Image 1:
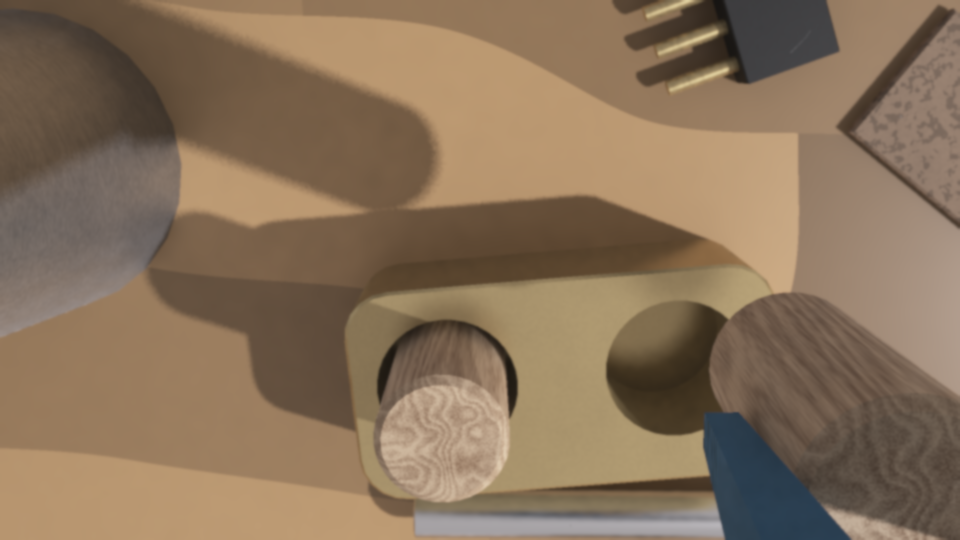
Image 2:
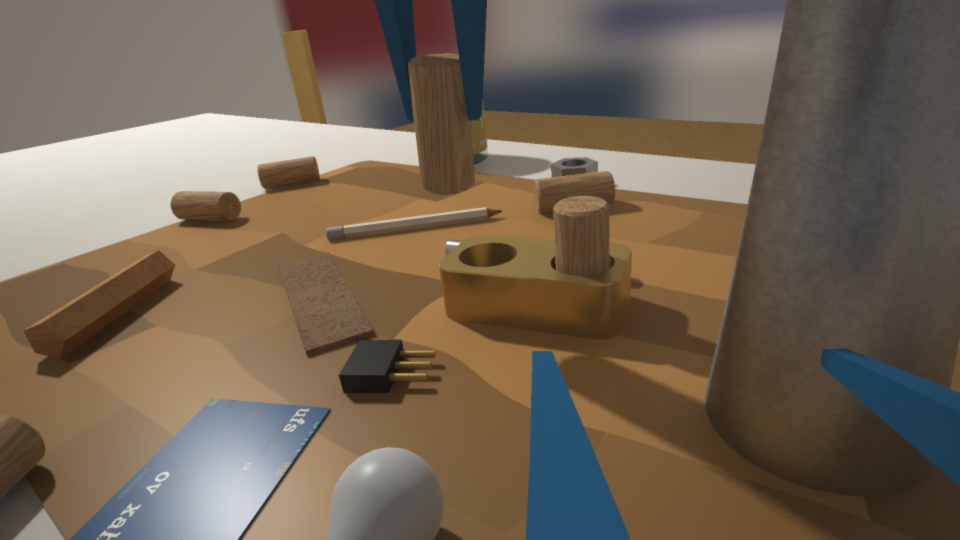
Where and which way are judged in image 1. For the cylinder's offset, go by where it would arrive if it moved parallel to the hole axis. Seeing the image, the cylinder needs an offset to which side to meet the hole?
The left

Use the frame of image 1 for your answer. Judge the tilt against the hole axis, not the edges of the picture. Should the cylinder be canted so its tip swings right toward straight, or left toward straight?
Left

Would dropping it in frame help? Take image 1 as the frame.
Yes

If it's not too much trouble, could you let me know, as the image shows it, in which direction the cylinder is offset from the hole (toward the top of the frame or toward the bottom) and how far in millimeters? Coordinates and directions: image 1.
Toward the top of the frame, 13.9 mm

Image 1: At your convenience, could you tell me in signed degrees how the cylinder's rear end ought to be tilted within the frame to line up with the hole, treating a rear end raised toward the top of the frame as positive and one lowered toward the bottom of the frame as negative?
-3°

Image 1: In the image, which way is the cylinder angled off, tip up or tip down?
Tip down
